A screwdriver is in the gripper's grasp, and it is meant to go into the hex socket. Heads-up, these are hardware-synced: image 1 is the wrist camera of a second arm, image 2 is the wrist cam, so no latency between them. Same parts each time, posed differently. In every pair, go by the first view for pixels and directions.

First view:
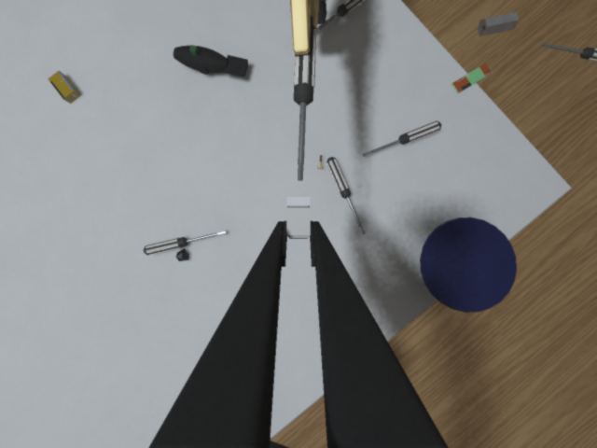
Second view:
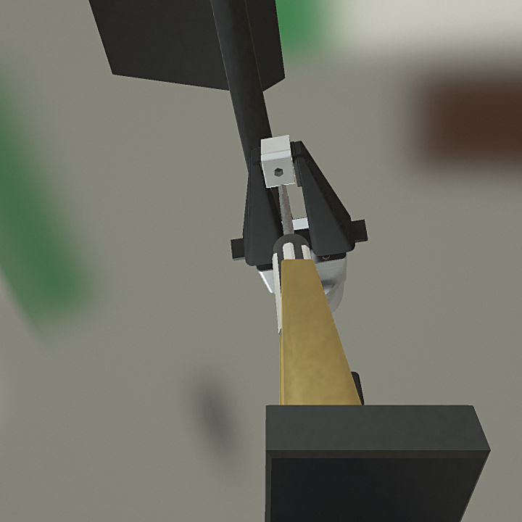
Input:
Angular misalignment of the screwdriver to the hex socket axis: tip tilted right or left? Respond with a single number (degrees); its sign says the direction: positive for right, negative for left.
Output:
-2.2

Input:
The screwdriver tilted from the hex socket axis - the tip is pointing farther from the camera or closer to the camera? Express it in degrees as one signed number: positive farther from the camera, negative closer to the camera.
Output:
-4.0

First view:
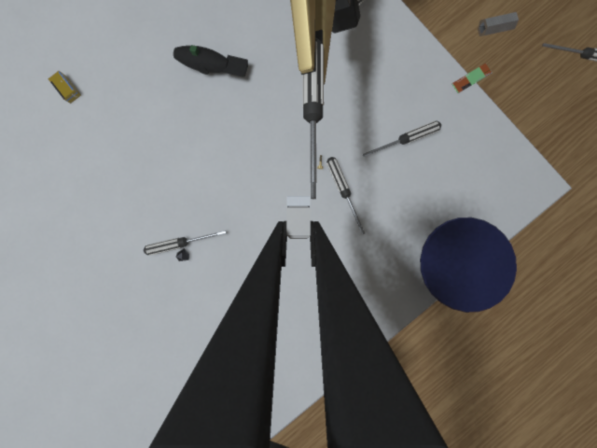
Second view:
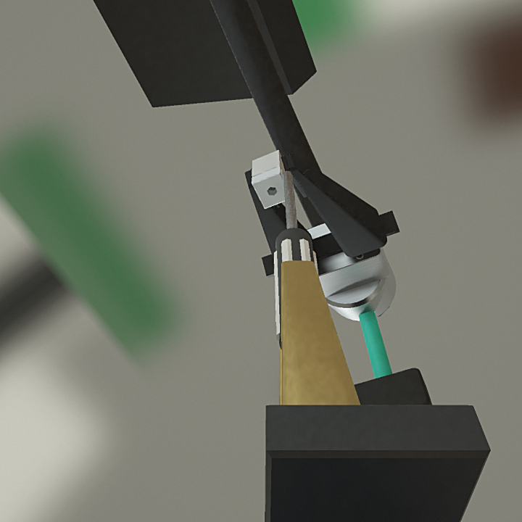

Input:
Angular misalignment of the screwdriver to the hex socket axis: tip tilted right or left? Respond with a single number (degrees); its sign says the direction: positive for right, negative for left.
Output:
0.0

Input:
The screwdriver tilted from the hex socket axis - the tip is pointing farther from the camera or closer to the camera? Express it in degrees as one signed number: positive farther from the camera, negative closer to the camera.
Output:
-0.2

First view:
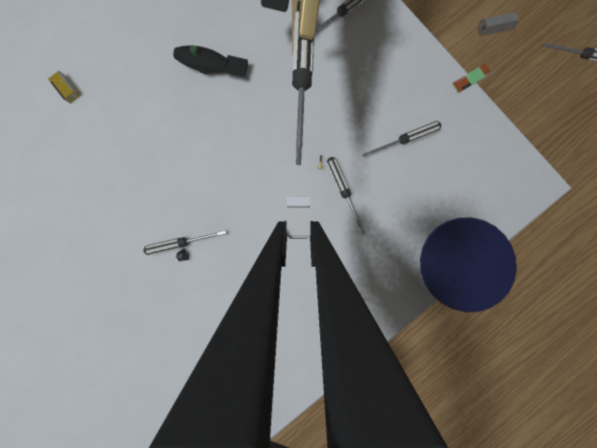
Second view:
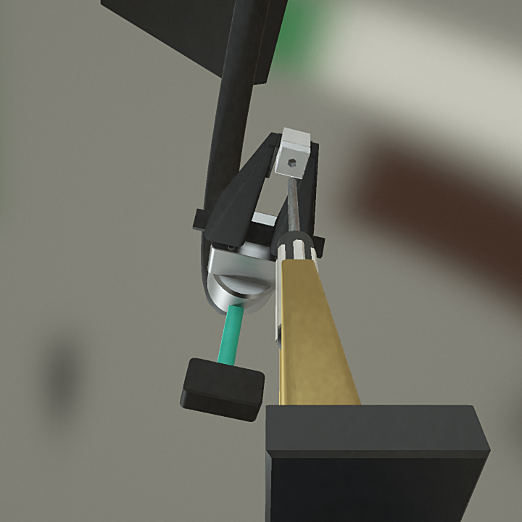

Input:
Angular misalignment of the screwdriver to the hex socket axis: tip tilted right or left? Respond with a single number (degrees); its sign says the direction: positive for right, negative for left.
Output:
-2.4

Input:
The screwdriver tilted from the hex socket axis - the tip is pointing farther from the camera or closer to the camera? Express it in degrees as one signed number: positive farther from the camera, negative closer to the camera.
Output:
-1.9

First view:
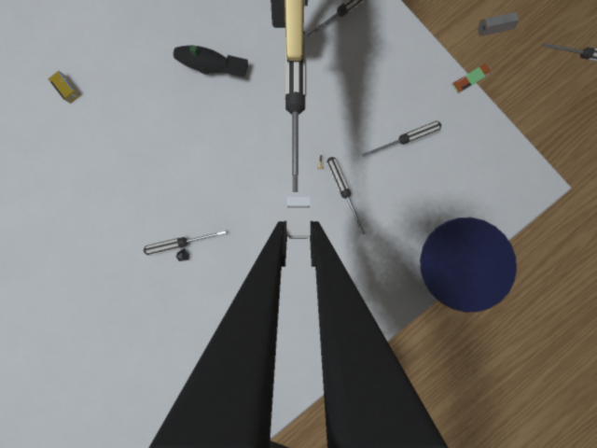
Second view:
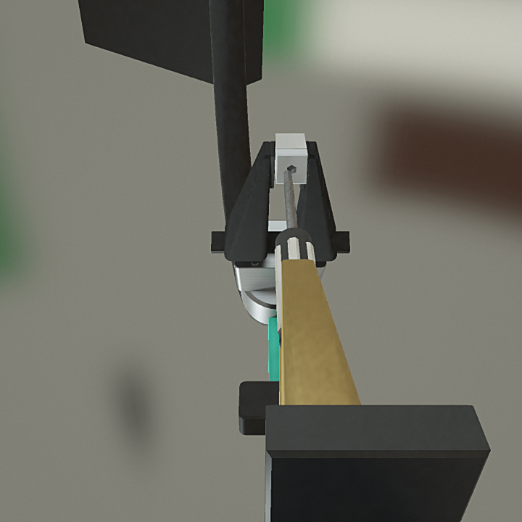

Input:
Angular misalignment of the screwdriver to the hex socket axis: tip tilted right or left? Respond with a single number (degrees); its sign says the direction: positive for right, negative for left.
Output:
0.0

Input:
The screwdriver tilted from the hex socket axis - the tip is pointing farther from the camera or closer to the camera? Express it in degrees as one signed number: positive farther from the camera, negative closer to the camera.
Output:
0.0
